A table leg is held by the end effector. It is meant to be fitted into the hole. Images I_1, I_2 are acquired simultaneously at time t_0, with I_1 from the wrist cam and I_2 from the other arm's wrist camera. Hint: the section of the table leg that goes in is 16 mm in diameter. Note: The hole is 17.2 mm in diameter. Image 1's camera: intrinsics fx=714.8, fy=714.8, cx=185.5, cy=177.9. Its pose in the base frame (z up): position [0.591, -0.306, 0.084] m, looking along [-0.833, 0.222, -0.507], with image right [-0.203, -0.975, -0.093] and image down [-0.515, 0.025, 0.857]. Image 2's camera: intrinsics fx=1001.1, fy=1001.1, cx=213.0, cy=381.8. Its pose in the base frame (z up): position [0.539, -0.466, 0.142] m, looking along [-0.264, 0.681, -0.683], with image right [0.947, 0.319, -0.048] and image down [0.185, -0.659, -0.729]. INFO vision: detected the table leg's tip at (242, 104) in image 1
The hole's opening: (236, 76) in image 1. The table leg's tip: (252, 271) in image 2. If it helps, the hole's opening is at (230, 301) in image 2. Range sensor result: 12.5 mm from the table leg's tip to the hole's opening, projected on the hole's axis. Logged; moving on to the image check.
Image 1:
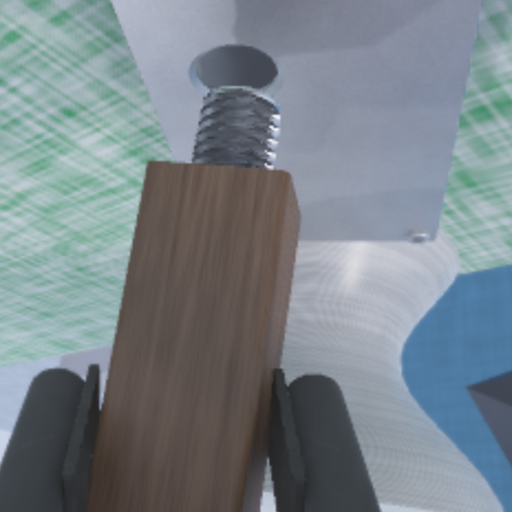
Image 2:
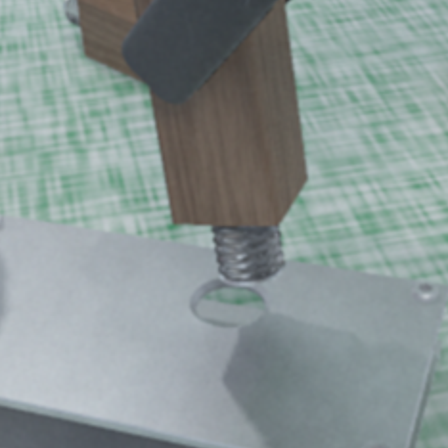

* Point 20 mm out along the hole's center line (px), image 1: (230, 156)
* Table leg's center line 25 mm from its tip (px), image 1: (222, 226)
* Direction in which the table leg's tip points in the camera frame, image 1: [0.17, -0.92, 0.35]
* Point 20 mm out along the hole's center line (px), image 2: (227, 234)
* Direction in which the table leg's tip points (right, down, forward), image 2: [0.16, 0.82, 0.55]
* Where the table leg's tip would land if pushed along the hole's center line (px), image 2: (253, 313)
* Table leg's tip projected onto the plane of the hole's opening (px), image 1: (245, 54)

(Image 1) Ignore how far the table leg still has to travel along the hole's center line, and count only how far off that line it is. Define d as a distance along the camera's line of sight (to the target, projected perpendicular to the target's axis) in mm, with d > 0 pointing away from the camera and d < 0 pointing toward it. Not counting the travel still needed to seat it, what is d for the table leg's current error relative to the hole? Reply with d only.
-7.2

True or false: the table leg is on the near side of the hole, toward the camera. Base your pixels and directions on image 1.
True

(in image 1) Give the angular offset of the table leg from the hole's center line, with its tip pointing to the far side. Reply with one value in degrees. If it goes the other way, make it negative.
-9.8

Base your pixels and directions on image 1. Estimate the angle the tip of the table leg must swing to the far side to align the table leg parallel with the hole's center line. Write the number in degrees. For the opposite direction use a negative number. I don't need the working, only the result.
9.8

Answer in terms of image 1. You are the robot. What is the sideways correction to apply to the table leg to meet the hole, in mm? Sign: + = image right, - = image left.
-1.6 mm

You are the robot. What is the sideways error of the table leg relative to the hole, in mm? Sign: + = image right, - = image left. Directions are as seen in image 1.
+1.6 mm

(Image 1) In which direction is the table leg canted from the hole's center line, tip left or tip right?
Right

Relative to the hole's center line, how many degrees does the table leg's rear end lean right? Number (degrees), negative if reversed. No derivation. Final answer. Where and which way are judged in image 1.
-4.8
